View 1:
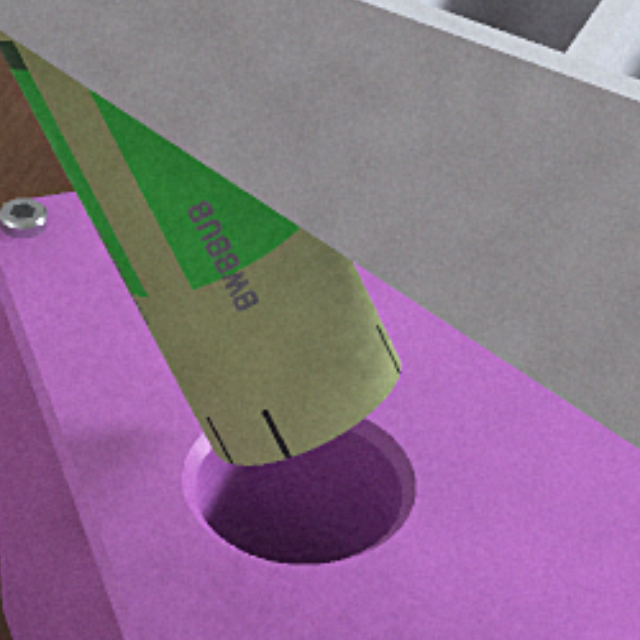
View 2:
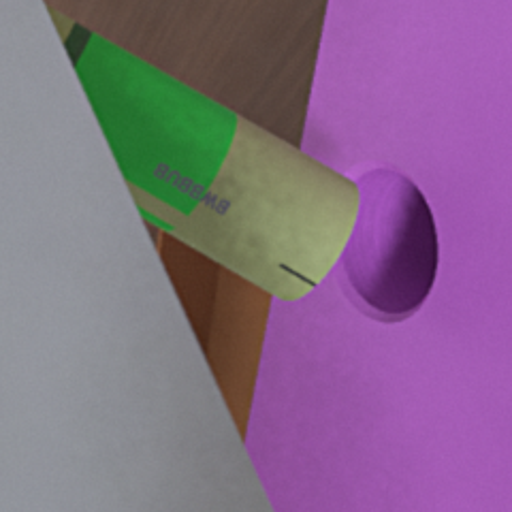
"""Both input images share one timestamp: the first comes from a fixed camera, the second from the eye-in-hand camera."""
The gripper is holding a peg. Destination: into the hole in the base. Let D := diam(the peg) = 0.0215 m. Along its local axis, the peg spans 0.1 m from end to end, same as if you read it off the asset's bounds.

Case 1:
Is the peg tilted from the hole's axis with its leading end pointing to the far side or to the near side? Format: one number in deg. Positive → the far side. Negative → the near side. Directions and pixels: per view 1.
-15
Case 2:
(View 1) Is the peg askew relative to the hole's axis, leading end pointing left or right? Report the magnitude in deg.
28° right
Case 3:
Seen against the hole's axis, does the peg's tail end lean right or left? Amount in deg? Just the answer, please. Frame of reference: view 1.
28° left
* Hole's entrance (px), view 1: (299, 480)
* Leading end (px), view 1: (305, 403)
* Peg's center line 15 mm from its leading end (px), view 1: (244, 282)
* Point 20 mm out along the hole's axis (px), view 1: (309, 338)
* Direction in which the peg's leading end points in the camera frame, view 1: [0.44, 0.78, 0.44]
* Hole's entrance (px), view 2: (376, 239)
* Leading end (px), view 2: (315, 239)
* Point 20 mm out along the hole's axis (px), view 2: (264, 237)
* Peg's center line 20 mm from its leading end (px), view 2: (201, 172)
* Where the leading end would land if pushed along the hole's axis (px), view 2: (377, 240)
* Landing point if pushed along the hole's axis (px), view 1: (299, 480)
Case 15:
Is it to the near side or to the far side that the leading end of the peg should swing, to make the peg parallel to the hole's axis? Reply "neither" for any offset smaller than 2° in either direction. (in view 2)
Far side
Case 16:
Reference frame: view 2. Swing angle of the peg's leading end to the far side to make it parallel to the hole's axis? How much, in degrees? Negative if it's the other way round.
12
